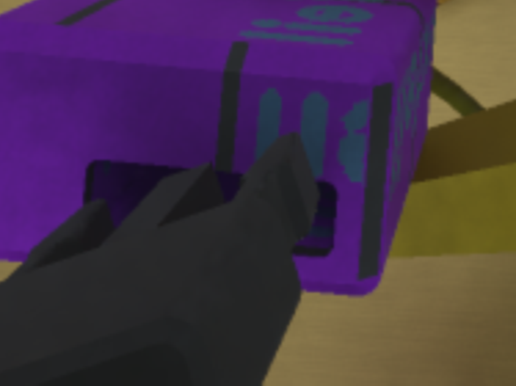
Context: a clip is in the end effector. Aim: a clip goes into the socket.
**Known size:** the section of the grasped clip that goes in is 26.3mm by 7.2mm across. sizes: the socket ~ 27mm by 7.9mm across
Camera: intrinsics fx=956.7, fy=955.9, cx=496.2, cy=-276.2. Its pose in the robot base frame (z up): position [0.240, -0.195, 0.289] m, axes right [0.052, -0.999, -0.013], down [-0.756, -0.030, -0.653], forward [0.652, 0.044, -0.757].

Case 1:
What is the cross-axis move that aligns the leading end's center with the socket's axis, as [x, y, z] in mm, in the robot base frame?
[-1.7, 0.2, -1.3]
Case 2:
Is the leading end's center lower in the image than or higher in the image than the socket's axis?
higher
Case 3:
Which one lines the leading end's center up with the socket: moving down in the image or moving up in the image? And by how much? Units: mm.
down, 2.1 mm
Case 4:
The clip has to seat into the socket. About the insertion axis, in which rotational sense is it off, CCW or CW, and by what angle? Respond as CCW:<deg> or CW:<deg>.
CCW:24
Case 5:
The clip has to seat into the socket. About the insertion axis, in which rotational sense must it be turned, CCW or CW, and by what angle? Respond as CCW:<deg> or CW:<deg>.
CW:24
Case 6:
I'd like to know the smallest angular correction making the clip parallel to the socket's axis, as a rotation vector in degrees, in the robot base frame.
[0, 0, 0]
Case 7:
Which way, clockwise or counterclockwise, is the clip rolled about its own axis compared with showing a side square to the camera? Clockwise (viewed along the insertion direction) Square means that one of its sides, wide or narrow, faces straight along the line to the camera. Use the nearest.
clockwise
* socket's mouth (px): x=208, y=208
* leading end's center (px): x=200, y=201
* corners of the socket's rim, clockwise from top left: x=86, y=158, x=338, y=182, x=332, y=259, x=79, y=234
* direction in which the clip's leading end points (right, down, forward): [0.04, 0.05, 1.00]
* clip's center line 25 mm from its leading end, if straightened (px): x=84, y=348
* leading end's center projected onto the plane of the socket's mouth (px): x=211, y=187
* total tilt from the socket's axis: 0°
